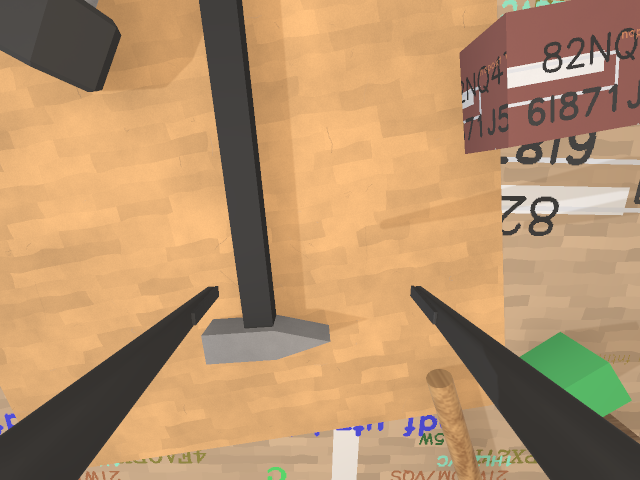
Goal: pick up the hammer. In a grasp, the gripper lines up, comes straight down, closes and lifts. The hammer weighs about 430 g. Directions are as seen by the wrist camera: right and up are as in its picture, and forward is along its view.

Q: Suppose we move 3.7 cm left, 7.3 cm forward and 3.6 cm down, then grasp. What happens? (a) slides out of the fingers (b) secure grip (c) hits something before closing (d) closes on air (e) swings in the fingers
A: b
